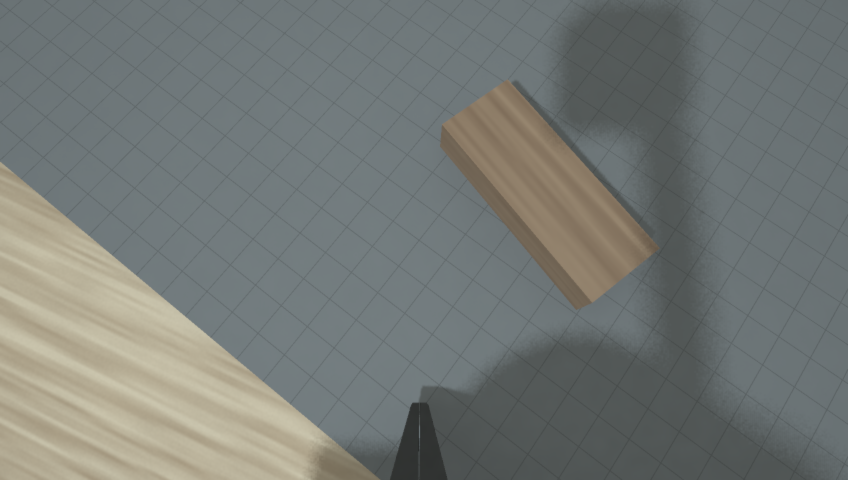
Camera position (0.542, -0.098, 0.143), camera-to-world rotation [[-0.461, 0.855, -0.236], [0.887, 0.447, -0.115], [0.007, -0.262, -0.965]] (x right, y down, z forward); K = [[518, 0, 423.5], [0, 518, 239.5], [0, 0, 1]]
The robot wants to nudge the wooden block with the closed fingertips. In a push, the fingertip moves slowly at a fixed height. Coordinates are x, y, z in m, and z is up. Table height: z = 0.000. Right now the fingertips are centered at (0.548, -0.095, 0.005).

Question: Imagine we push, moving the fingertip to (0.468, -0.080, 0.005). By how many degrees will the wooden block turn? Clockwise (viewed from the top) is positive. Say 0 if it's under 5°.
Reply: -47
